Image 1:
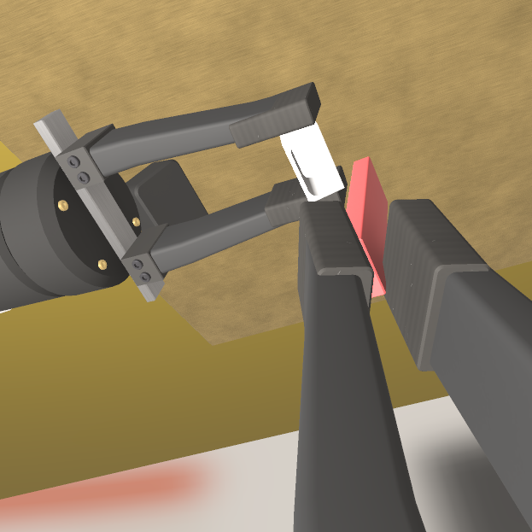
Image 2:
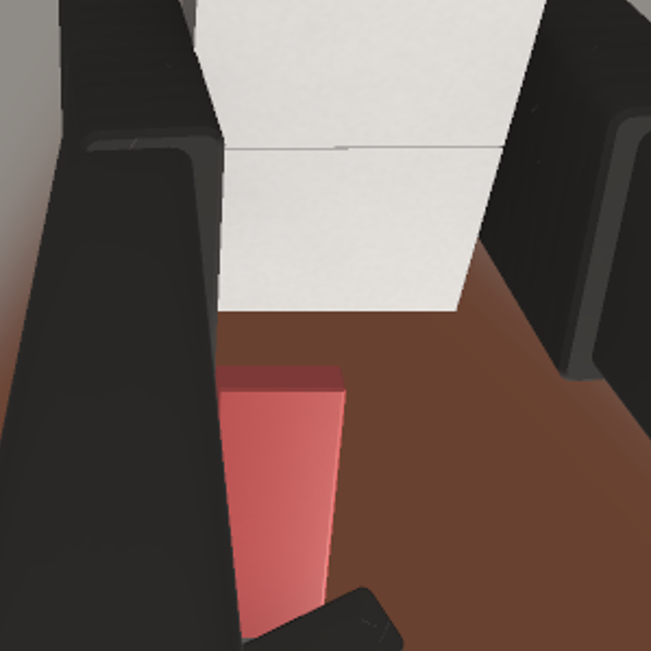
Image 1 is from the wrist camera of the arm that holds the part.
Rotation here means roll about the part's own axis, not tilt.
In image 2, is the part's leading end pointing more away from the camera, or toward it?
Toward
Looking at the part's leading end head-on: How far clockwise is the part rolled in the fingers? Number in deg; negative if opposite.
27
